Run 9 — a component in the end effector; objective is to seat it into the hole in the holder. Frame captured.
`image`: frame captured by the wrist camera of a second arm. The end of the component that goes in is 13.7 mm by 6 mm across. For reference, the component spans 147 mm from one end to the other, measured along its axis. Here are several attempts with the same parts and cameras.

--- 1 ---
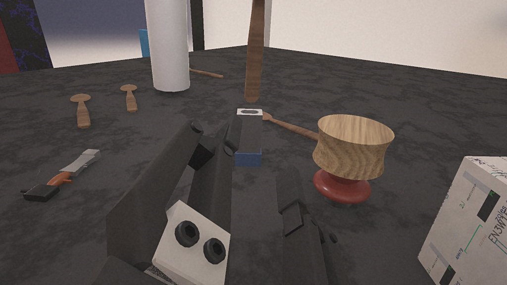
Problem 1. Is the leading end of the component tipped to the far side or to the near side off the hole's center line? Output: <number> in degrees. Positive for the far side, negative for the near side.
2
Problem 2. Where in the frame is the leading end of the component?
(251, 101)
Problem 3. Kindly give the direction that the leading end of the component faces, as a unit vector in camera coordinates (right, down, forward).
[-0.08, 0.88, 0.47]

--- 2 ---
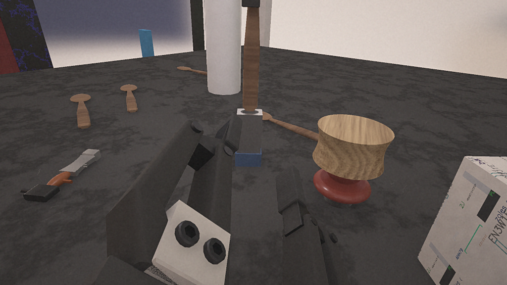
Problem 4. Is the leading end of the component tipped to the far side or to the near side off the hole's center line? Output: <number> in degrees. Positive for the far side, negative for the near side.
0
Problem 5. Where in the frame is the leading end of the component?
(249, 110)
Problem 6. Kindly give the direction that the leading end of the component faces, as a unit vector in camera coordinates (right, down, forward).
[-0.04, 0.90, 0.44]

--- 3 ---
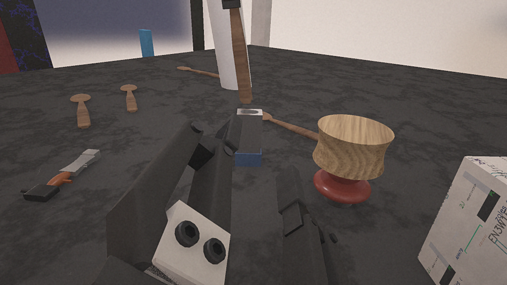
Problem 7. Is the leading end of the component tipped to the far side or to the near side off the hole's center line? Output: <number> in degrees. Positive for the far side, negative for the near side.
-7
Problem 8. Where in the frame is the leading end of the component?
(246, 103)
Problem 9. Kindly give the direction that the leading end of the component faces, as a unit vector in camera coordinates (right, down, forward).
[0.12, 0.93, 0.34]

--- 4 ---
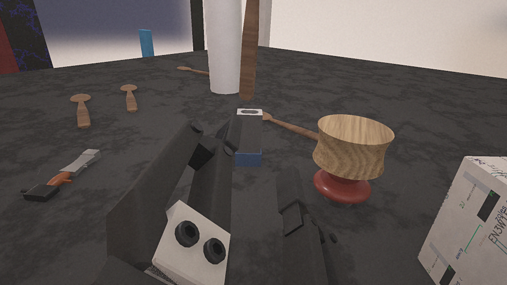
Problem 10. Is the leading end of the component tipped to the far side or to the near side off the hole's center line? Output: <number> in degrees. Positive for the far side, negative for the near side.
0
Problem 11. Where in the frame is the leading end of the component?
(245, 99)
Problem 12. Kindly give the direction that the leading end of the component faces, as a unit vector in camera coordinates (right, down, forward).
[-0.08, 0.89, 0.44]

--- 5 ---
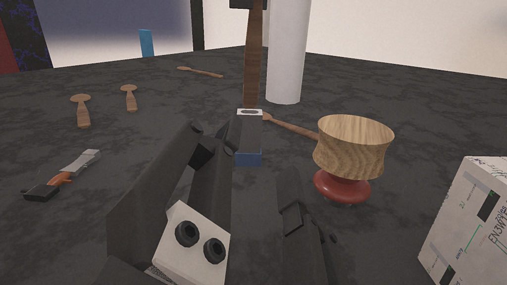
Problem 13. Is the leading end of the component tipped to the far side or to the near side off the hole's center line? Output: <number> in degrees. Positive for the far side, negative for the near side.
21
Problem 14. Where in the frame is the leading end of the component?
(249, 107)
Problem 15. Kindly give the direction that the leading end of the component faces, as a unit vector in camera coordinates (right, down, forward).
[-0.06, 0.68, 0.73]

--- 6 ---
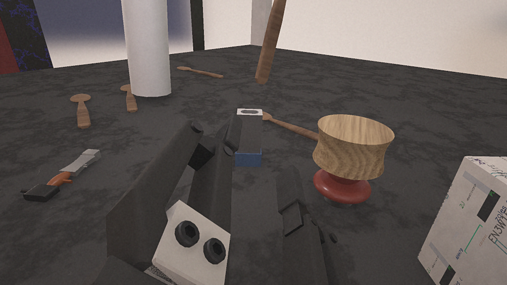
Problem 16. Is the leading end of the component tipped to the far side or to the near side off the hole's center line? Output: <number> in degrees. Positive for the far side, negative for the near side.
-10
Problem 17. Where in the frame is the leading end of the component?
(260, 83)
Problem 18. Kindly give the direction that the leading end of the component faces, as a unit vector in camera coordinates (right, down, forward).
[-0.23, 0.93, 0.28]

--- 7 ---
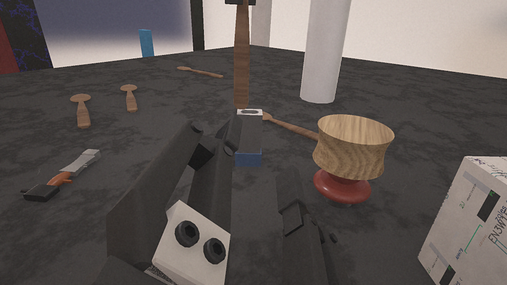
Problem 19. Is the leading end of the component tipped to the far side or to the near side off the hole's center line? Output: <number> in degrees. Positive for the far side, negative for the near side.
-1
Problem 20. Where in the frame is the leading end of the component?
(240, 108)
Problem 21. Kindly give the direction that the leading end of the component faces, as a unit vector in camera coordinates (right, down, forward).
[-0.04, 0.90, 0.43]
